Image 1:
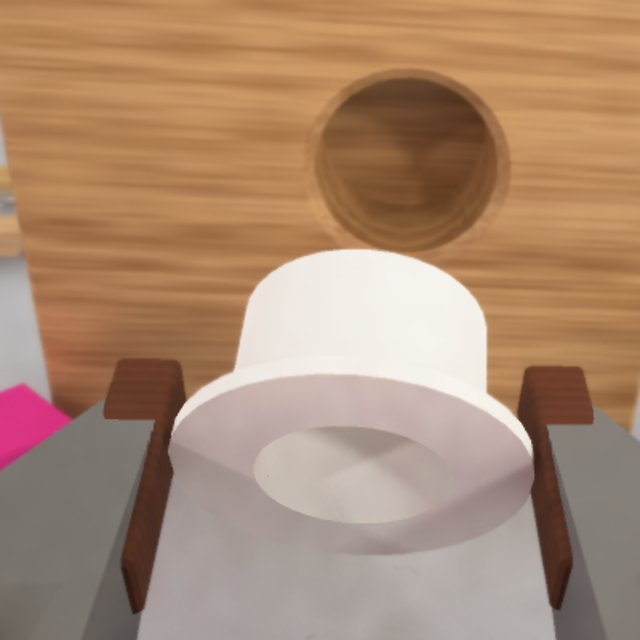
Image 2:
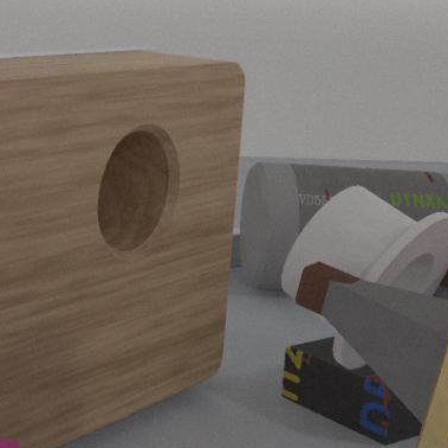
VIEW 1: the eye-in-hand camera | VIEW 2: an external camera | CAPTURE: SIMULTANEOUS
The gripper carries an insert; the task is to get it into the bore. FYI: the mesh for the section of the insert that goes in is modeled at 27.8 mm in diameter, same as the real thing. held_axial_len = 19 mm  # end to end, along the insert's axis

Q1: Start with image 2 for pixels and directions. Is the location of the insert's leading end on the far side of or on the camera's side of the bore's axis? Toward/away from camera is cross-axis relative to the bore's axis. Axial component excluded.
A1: camera's side
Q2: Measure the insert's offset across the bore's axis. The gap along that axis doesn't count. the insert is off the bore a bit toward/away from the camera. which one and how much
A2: toward, 5.6 mm
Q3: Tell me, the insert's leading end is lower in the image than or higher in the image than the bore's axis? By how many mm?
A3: 1.4 mm lower
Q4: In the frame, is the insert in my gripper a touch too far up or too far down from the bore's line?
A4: down
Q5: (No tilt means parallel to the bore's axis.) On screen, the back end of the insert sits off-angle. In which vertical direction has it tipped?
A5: Down
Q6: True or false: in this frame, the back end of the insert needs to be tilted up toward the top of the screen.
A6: True
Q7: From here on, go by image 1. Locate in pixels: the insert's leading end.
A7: [366, 331]
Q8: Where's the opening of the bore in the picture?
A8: [407, 174]
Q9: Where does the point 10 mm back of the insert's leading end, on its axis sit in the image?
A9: [360, 403]
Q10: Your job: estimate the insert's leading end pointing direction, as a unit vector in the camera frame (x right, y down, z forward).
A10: [0.02, -0.80, 0.60]
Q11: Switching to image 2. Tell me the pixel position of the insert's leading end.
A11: [325, 240]
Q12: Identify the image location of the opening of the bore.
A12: [140, 192]
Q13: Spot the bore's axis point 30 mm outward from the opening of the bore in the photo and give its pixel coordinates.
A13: [246, 216]
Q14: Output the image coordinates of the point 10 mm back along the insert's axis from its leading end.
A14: [363, 267]
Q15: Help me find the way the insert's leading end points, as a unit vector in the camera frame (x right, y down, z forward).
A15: [-0.63, -0.50, 0.60]
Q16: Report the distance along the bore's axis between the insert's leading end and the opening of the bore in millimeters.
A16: 52.3 mm
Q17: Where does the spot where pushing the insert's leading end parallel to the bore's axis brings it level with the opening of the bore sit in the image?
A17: [126, 195]
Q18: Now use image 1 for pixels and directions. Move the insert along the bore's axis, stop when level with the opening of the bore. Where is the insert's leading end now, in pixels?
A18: [372, 172]
